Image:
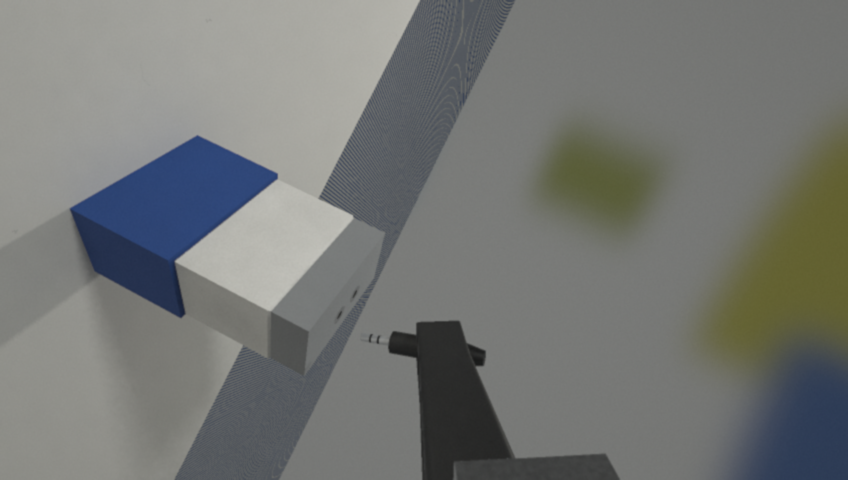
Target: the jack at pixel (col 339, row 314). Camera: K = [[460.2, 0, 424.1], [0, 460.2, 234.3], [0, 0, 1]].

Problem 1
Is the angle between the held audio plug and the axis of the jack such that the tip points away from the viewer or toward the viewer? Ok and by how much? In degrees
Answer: away, 15°
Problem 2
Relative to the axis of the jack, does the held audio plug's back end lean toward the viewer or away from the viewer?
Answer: toward
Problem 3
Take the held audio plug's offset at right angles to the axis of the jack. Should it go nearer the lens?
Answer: Yes
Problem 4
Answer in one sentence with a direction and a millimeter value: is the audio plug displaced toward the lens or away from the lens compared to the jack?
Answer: It is displaced 6 mm away from the lens.
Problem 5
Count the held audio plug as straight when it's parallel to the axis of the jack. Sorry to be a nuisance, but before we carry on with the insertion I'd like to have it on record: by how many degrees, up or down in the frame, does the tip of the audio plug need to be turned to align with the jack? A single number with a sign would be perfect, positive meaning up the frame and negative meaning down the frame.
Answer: +16°
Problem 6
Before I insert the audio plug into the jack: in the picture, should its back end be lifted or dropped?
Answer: Dropped
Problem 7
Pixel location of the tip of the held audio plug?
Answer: (361, 336)
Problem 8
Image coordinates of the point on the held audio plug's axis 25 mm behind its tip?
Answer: (417, 346)
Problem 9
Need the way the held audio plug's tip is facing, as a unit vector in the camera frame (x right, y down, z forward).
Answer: [-0.95, -0.10, 0.29]
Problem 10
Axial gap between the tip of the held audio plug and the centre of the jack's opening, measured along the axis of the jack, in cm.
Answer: 1.1 cm
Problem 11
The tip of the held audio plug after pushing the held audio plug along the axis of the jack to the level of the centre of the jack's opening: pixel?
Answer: (337, 324)
